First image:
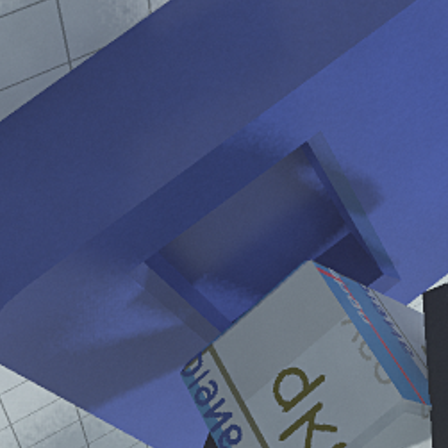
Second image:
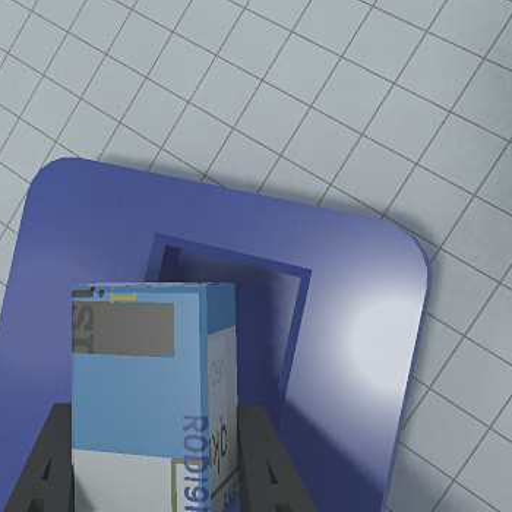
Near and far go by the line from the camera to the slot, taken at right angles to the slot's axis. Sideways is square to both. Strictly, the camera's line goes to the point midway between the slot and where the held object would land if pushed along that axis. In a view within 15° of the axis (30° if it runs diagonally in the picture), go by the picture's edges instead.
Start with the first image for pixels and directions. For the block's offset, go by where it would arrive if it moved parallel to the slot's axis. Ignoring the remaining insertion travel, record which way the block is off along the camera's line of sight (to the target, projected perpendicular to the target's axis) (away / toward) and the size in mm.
Toward, 2.2 mm
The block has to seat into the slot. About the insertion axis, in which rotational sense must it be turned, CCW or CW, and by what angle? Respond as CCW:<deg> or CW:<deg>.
CW:14
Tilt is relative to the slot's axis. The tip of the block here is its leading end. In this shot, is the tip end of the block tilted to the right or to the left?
It's tilted to the right.
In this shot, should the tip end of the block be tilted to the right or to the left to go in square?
It should be tilted to the left.
